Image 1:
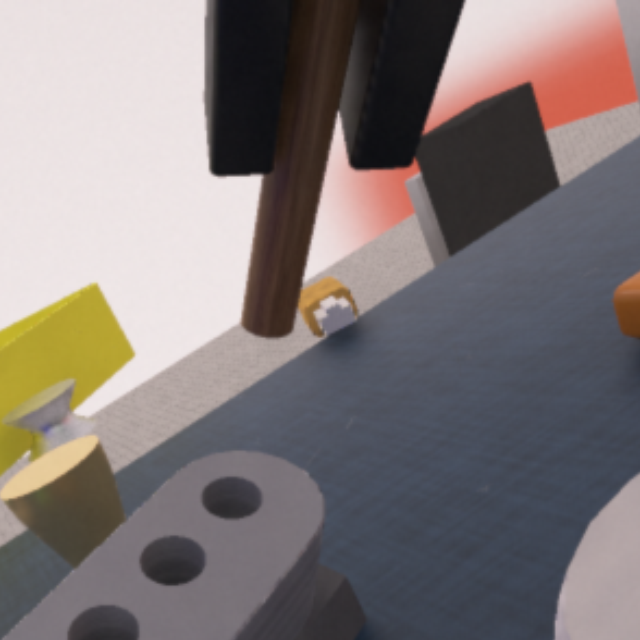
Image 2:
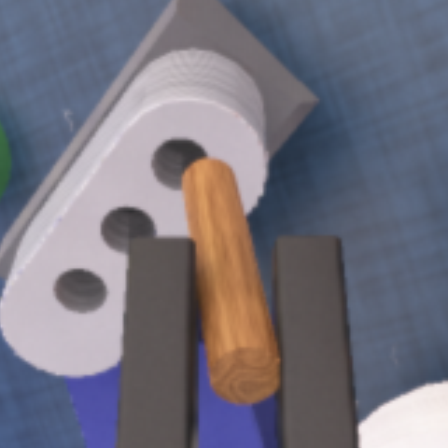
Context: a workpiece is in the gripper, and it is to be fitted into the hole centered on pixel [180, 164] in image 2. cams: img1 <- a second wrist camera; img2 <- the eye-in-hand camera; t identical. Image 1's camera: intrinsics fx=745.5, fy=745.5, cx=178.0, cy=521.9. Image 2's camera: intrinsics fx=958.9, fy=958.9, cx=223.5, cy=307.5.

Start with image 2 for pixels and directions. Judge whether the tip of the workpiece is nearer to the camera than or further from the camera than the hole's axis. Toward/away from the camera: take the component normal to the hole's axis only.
Nearer
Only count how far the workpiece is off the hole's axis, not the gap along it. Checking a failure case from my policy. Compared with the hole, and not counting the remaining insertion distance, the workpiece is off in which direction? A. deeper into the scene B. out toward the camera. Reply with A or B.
B
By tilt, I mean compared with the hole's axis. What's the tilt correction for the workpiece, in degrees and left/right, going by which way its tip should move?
6° right
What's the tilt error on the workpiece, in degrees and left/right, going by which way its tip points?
6° left
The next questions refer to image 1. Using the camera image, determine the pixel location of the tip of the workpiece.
(267,324)
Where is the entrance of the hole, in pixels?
(231,497)
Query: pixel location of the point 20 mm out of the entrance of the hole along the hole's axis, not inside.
(234,377)
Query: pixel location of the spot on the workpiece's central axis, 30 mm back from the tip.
(315,53)
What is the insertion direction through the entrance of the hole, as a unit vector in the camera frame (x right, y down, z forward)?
[0.04, 0.70, 0.71]
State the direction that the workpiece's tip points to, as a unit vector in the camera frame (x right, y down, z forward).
[-0.07, 0.70, 0.71]
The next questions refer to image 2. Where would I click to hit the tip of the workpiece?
(209,182)
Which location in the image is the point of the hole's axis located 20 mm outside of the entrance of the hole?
(173,234)
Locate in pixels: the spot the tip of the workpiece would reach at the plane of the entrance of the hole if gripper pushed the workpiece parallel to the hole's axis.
(212,110)
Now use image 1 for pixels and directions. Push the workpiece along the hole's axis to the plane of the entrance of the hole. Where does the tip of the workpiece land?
(260,456)
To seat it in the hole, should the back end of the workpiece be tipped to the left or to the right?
left
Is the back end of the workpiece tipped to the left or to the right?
right
